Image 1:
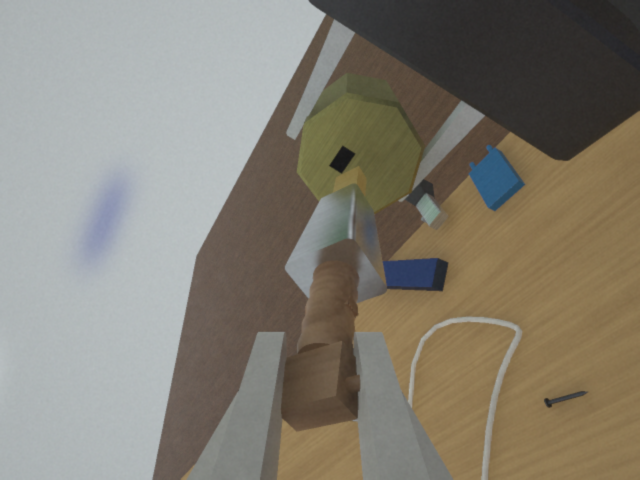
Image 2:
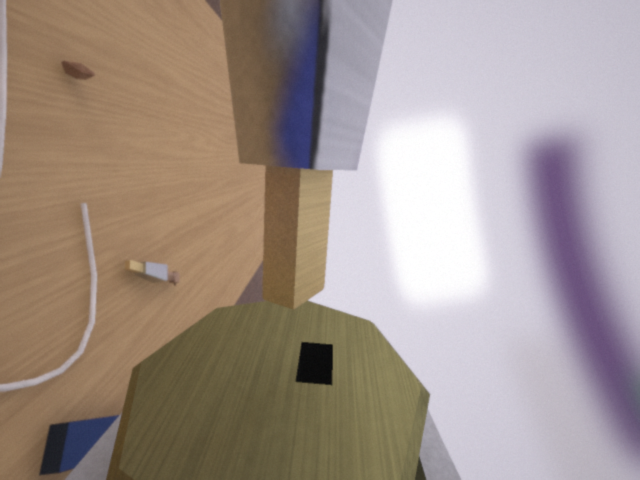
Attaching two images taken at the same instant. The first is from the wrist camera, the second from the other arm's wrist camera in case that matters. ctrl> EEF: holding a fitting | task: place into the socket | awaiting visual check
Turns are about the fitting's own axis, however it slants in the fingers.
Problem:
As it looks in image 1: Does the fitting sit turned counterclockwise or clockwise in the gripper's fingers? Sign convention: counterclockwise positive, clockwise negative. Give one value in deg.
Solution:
32

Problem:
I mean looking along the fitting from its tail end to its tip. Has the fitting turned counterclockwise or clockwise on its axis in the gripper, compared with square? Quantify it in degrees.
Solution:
32° counterclockwise

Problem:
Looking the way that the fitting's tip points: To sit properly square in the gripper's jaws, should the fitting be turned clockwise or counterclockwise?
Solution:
Clockwise

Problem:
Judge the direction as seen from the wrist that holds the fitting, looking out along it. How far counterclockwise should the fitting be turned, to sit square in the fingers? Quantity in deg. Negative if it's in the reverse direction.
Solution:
-32
